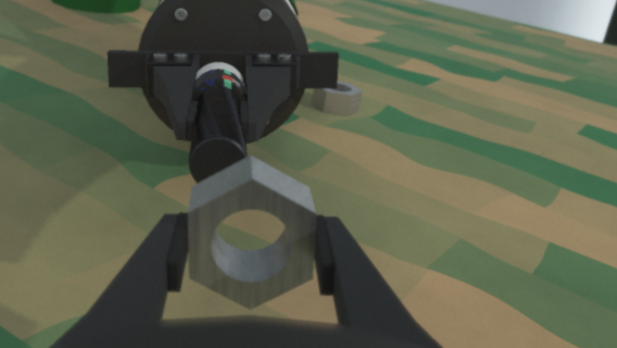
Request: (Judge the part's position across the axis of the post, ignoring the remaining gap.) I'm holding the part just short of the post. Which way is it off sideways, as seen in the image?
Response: Right.

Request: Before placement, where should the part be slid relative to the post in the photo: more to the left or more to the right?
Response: It should be slid more to the left.

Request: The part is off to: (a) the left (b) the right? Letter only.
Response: b

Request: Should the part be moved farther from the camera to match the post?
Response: No

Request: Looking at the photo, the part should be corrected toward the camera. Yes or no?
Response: Yes

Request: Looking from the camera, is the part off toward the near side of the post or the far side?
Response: Far side
